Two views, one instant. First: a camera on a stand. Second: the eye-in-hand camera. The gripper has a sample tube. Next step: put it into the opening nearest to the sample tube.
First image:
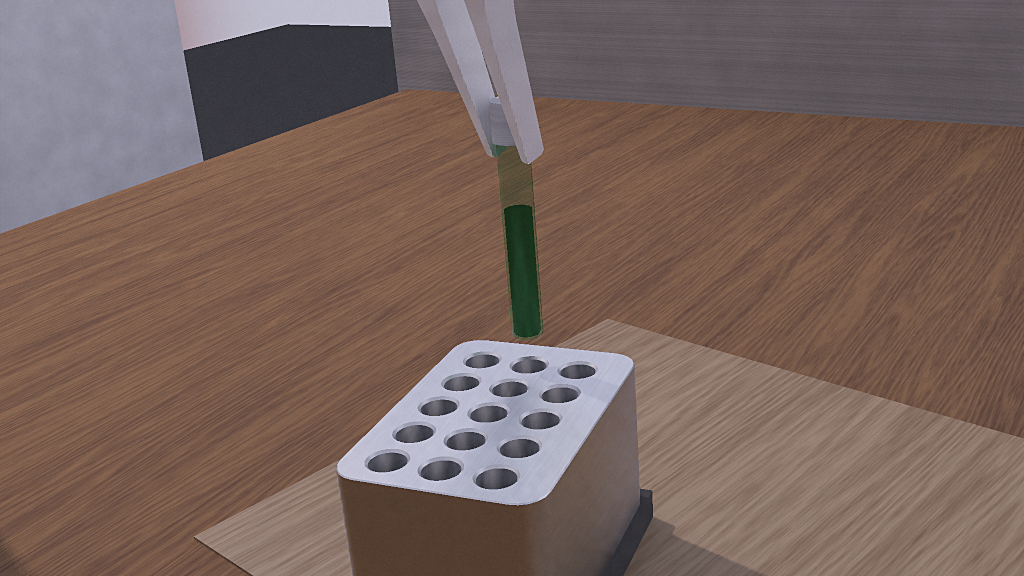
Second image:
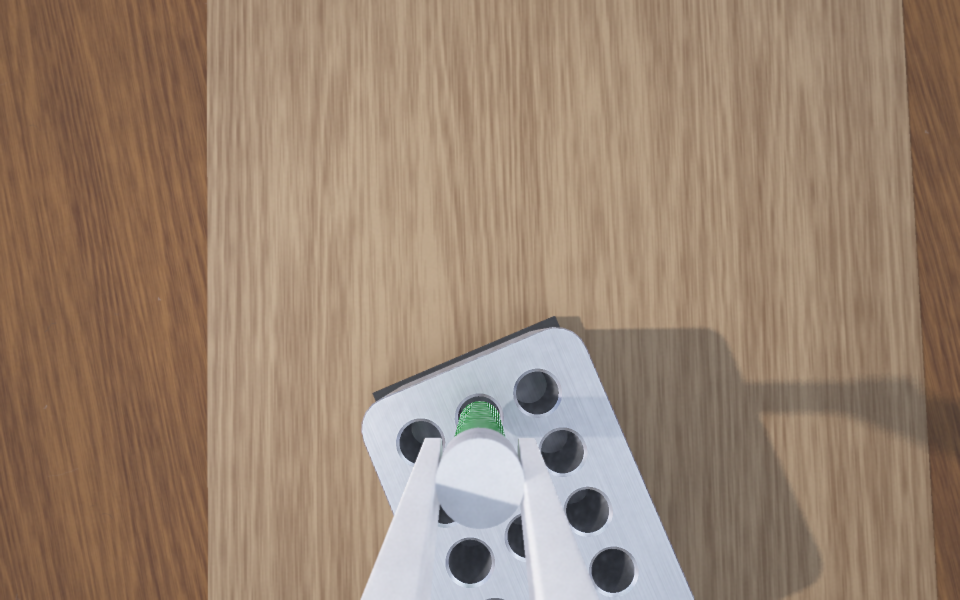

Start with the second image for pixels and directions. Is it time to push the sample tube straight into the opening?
Yes. It's lined up and straight, so guide it straight in.
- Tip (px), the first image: (527, 334)
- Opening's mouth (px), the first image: (529, 364)
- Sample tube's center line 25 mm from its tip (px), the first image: (522, 270)
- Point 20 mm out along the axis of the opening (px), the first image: (525, 314)
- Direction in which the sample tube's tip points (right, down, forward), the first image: [0.08, 0.93, 0.36]
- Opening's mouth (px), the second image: (479, 418)
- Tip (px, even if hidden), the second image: (480, 421)
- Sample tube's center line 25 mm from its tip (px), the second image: (480, 433)
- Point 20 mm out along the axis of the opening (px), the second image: (479, 426)
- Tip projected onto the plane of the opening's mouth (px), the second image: (479, 417)
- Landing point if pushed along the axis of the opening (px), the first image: (530, 364)
